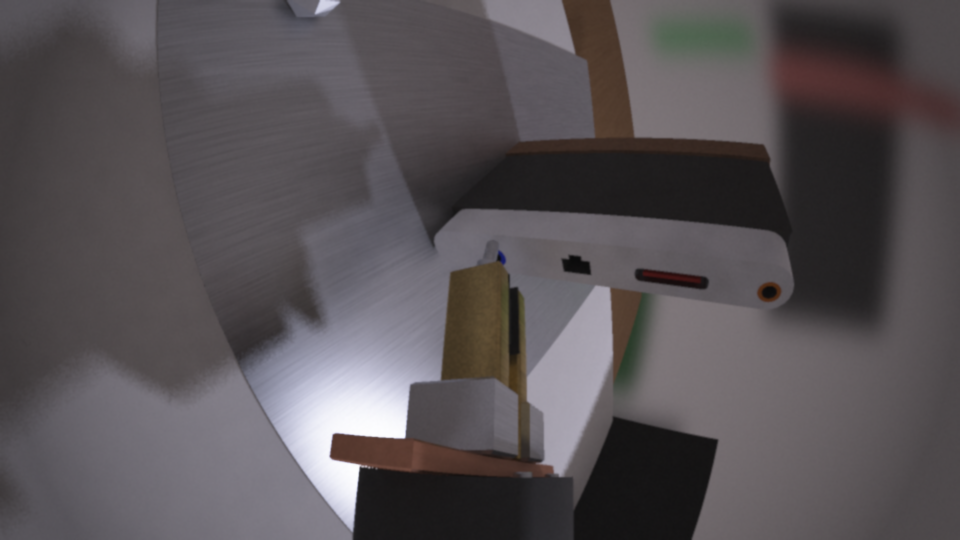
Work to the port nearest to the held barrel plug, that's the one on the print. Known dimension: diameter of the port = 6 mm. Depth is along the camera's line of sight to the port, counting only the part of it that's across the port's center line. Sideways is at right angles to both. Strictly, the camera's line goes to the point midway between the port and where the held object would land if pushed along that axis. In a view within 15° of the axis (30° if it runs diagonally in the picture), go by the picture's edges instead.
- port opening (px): [495, 256]
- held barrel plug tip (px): [493, 242]
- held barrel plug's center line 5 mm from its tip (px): [491, 252]
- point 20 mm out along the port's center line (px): [472, 286]
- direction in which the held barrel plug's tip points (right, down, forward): [0.21, -0.85, 0.48]
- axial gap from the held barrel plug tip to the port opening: 2.6 mm
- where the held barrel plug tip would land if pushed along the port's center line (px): [496, 239]

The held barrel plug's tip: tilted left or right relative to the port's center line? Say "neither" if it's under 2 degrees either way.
left

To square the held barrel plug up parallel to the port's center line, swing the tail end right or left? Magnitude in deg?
21.2 degrees left

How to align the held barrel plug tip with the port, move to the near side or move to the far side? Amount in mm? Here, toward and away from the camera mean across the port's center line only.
9.4 mm to the far side

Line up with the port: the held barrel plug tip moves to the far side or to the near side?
far side
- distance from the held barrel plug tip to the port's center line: 10.5 mm
